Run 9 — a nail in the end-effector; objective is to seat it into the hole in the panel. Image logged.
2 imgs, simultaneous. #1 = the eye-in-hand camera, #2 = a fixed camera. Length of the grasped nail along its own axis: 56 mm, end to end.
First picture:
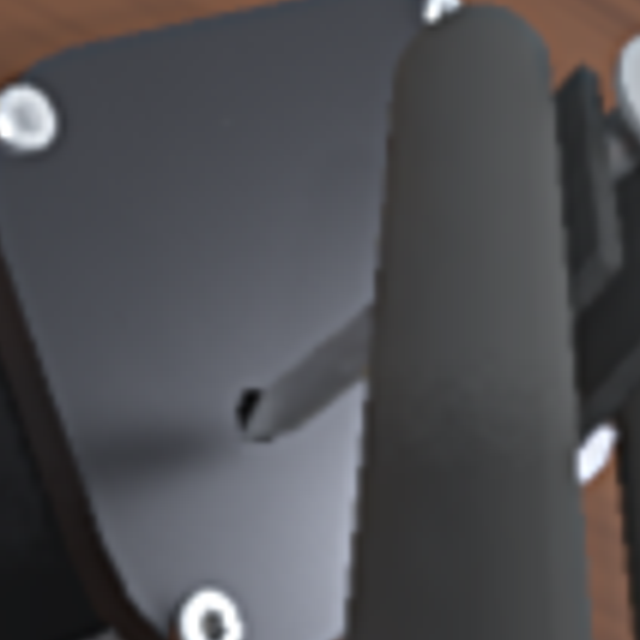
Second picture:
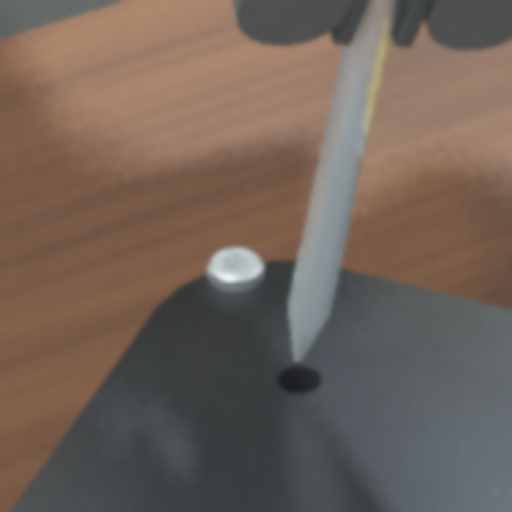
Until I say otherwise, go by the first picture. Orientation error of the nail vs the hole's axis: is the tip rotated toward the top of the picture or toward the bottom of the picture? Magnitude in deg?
down, 9 deg
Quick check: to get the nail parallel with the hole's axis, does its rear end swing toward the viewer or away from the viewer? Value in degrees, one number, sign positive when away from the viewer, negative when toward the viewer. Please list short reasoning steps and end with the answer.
If it were straight, the nail would be seen about 44° from end-on
It's seen about 39° from end-on
Its rear end leans 44 - 39 = 5° toward the viewer, so its tip points away from the viewer
Final answer: 5
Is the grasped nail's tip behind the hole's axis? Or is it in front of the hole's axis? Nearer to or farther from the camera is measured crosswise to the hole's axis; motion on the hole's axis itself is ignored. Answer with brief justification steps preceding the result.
The first picture: tip at (243, 439), hole at (257, 415)
The second picture: tip at (297, 360), hole at (299, 379)
Let g be the gap along the axis, d the offset away from the first picture's camera, and s the offset downward in the first picture
s ≈ 1.2 mm
In the first picture it looks -1.7 mm out along the axis: 0.7 g + 0.72 d = -1.7
In the second picture it looks 1.9 mm out along the axis: 0.79 g - 0.57 d + 0.23 s = 1.9
Solving: g = 0.2 mm, d = -2.6 mm
Final answer: in front
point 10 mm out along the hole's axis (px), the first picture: (338, 377)
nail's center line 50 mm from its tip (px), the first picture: (617, 142)
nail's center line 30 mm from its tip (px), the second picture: (352, 109)
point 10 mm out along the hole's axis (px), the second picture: (299, 299)
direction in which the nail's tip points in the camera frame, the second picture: [-0.20, 0.72, 0.67]
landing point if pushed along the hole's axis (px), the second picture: (297, 362)
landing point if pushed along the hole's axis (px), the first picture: (242, 440)
